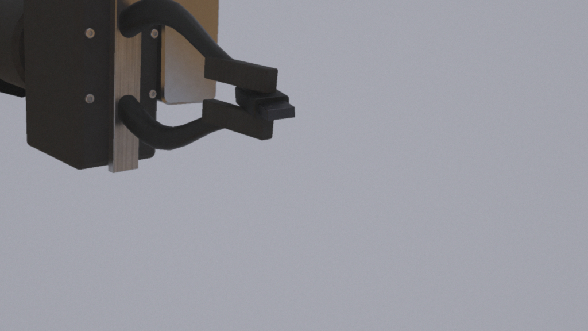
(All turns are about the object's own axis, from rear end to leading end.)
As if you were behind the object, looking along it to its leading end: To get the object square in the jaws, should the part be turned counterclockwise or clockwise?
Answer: Counterclockwise
